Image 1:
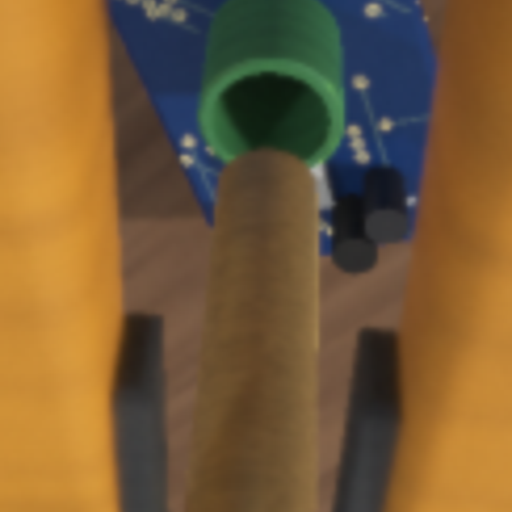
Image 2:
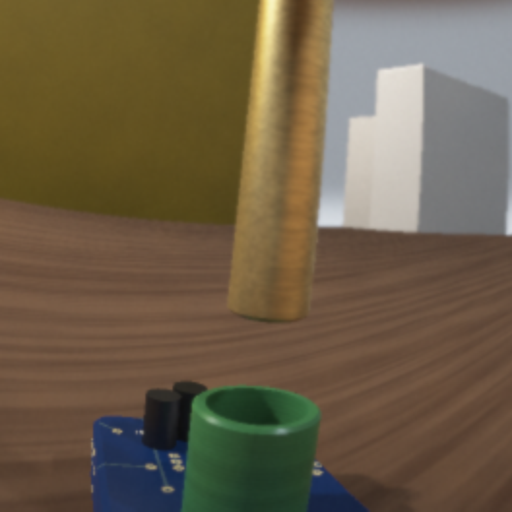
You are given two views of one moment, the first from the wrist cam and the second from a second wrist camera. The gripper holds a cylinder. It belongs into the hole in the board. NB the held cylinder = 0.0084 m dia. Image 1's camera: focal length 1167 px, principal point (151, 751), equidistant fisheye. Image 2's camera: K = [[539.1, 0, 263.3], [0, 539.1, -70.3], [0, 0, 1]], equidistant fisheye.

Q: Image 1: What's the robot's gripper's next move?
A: It's lined up and straight, so push it straight in.

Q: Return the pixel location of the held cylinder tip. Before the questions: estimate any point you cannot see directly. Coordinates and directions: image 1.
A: (267, 186)

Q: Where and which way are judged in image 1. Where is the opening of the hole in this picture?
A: (270, 121)

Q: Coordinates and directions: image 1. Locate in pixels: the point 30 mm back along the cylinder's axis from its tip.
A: (254, 442)

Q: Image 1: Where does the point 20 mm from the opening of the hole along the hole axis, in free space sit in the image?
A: (264, 251)

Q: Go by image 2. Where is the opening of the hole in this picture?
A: (257, 405)

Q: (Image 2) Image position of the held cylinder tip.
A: (267, 314)

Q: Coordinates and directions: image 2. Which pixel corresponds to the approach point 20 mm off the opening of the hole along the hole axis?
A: (276, 234)

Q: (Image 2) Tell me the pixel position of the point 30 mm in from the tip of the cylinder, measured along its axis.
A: (293, 42)

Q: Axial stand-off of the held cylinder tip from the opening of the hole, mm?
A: 11.1 mm

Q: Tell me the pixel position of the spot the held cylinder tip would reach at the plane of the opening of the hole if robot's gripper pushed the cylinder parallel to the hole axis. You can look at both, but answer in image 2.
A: (257, 406)

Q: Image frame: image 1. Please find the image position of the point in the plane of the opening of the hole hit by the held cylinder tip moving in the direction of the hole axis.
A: (270, 119)
